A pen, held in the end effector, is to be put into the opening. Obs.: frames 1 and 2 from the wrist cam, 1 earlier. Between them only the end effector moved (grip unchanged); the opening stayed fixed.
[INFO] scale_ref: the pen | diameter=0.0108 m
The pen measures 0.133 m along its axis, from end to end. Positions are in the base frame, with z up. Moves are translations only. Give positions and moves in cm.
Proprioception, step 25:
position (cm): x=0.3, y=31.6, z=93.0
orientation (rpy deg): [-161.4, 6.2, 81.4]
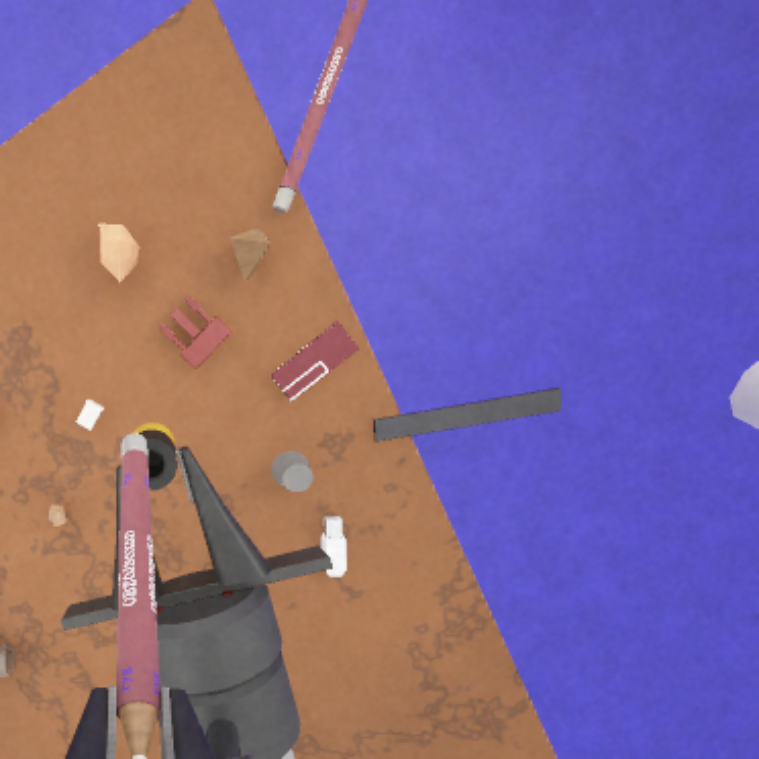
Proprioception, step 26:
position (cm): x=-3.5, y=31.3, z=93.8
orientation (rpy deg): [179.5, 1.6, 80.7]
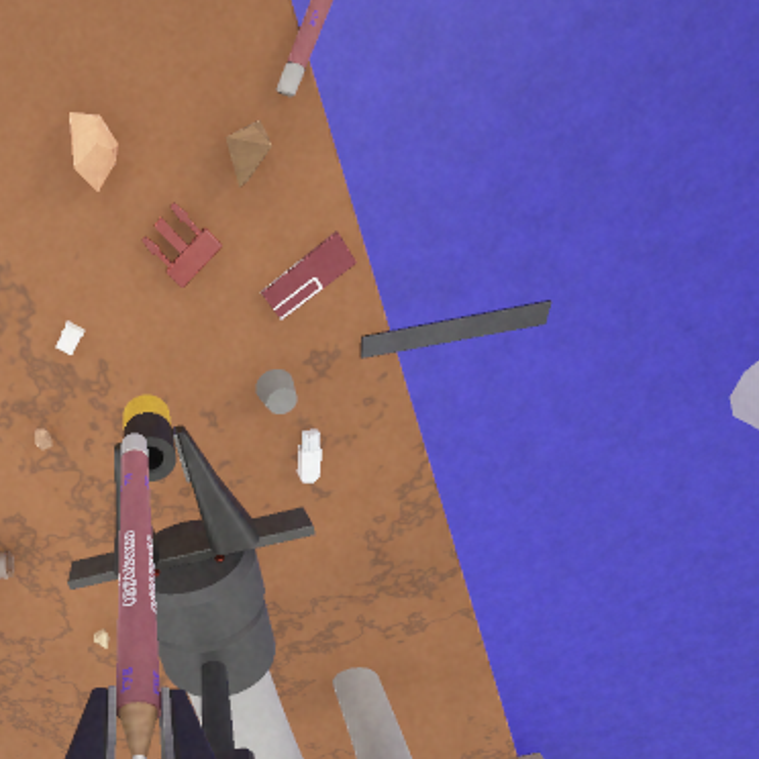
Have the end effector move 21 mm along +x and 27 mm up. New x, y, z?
x=-1.4, y=31.3, z=96.5
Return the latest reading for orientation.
[179.5, 1.6, 80.7]
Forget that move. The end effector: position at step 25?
x=0.3, y=31.6, z=93.0
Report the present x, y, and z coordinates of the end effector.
x=-3.5, y=31.3, z=93.8
